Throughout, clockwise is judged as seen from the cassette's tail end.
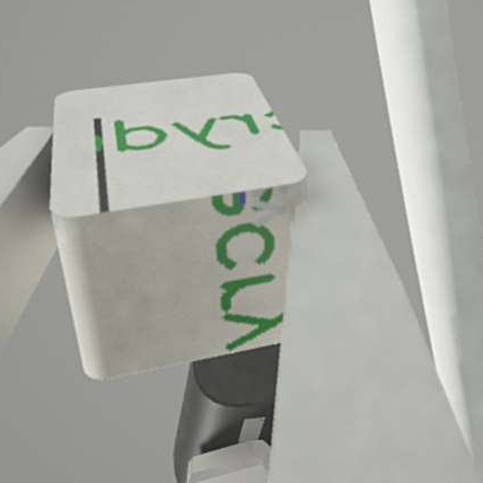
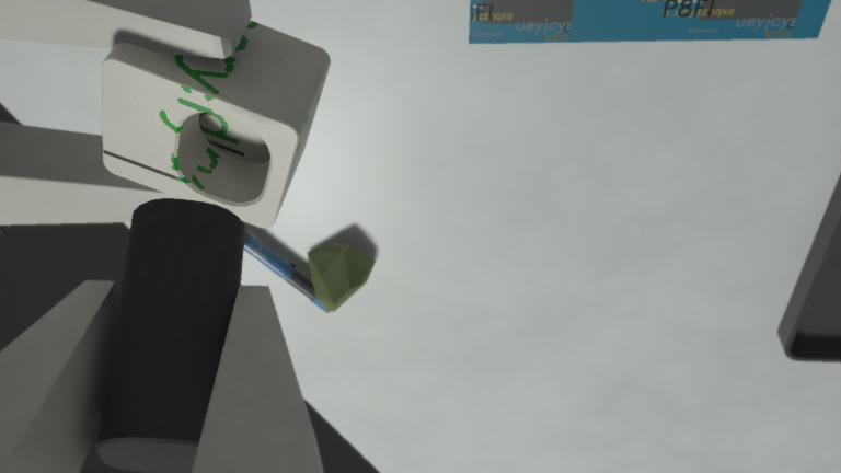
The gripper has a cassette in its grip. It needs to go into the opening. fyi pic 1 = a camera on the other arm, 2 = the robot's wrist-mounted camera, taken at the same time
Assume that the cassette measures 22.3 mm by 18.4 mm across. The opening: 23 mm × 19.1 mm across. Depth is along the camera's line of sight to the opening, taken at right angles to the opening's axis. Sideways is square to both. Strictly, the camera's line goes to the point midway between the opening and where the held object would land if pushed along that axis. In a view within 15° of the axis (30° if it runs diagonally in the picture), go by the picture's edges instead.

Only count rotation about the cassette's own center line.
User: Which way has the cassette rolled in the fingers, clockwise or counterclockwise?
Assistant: clockwise
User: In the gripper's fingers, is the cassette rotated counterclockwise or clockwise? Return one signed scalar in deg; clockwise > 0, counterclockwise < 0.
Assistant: 10
